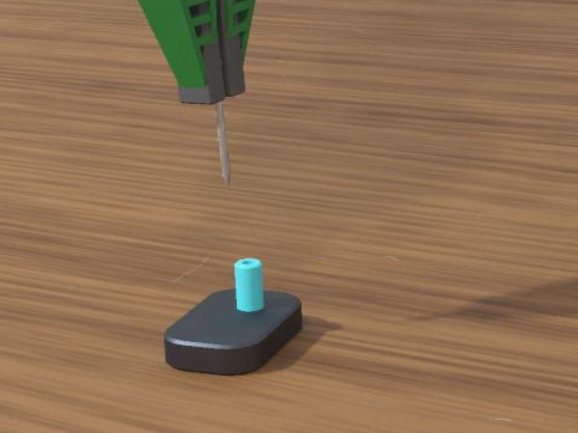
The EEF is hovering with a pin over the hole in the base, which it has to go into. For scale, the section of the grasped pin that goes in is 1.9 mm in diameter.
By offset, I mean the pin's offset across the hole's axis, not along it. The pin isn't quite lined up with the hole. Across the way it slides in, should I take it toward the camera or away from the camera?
away
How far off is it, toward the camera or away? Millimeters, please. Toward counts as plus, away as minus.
+3.3 mm
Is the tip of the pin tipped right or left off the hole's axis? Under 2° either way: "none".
right
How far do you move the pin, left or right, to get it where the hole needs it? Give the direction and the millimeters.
3.6 mm right
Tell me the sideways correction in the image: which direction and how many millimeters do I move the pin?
Right, 3.6 mm
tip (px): (228, 187)
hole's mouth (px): (248, 262)
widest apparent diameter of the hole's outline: 13 px
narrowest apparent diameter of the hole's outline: 4 px
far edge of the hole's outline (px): (248, 260)
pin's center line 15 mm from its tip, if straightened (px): (224, 123)
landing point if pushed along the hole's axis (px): (232, 267)
